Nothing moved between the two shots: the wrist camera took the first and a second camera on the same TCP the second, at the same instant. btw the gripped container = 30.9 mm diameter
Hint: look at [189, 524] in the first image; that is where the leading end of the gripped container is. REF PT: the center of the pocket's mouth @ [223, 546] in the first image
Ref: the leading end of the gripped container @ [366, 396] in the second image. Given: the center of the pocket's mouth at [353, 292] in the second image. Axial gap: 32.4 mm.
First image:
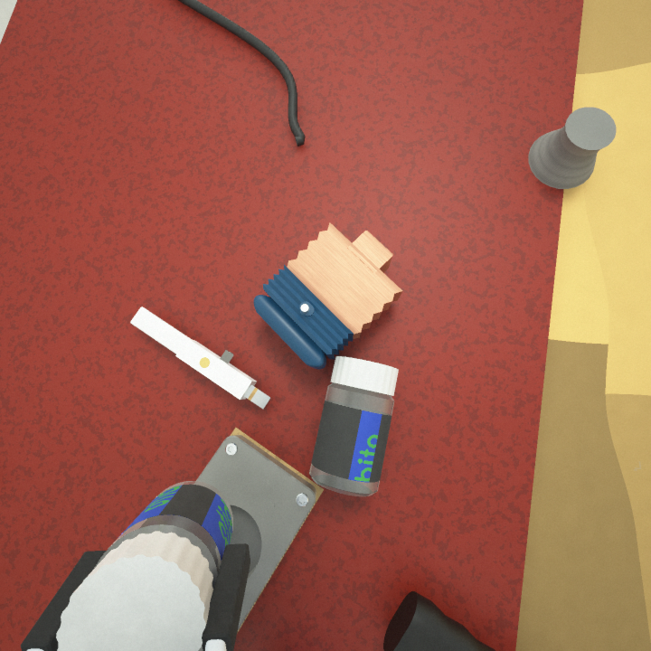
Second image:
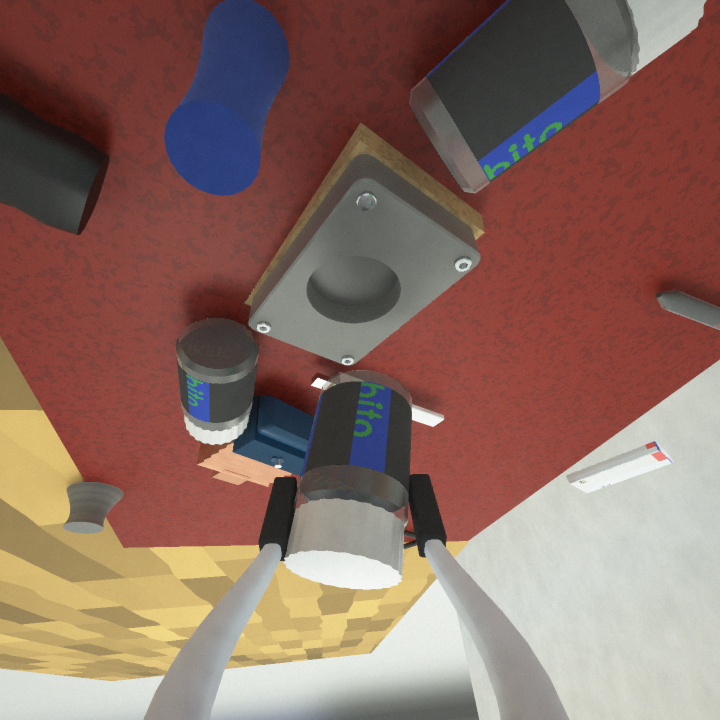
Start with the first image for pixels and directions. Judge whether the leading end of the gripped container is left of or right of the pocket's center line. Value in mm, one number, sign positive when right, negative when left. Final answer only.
-4.5
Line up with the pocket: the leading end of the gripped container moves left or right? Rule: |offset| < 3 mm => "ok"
right
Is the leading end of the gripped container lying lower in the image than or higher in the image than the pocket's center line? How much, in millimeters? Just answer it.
16.3 mm higher
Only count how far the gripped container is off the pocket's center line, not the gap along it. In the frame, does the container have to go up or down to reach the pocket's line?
It has to go down in the frame.
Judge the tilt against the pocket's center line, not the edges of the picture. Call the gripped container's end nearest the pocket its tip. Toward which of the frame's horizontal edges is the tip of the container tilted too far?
Toward the top edge
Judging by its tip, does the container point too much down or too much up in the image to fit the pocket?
up
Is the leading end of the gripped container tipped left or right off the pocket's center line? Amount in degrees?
8.7 deg left
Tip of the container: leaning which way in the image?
Left
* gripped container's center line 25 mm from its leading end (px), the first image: [170, 559]
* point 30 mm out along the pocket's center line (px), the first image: [200, 574]
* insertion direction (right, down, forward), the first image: [0.00, 0.26, 0.96]
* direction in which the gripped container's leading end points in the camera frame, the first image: [-0.15, 0.13, 0.98]
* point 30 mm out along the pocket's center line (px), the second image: [355, 363]
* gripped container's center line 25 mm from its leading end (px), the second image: [357, 463]
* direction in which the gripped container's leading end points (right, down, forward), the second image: [0.12, -0.73, 0.68]
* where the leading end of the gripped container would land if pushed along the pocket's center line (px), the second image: [363, 323]
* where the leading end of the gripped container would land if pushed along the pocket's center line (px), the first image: [216, 505]
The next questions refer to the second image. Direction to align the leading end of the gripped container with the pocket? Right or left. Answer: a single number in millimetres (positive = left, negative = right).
3.3
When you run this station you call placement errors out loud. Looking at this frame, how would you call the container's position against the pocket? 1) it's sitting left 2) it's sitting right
2
